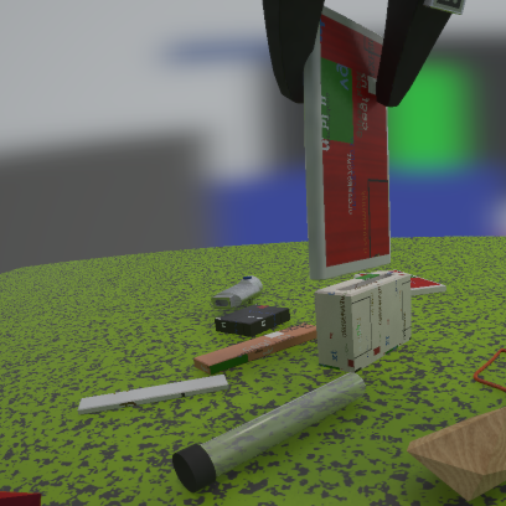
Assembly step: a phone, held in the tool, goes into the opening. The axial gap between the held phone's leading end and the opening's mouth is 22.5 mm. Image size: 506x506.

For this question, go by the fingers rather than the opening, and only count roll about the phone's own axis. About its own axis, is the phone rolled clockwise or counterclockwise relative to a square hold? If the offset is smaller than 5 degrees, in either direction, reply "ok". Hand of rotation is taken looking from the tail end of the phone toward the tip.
counterclockwise

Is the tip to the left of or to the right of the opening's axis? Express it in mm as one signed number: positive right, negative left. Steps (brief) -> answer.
Tip at (354, 271), opening at (367, 281)
Gap along the axis ≈ 22.5 mm
Pushed straight in, it lands at (356, 321)
Its miss has a component of 12.2 px left
Scale that way ≈ 1.86 px/mm
Offset = 12.2 / 1.86 = 6.6 mm
Answer: -6.6

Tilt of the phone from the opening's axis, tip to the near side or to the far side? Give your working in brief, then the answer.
If it were straight, the phone would be seen about 80° from end-on
It's seen about 82° from end-on
Its tail end leans 82 - 80 = 2° to the far side, so its tip points to the near side
Answer: near side

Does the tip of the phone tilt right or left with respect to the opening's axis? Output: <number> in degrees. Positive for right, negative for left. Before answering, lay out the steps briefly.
Tip at (354, 271)
50 mm back along its center line: (351, 154)
If it were straight, that would be at (350, 154)
The difference has a component of 1.1 px right
At about 2.39 px/mm, that's 1.1 / 2.39 = 0.5 mm
Its tail end leans asin(0.5 / 50) = 1° that way, so its tip points left
Answer: -1

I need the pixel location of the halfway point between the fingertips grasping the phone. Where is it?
(341, 101)

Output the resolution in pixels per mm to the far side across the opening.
0.3

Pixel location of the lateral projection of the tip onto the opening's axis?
(366, 245)

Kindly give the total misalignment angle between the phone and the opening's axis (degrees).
2 degrees
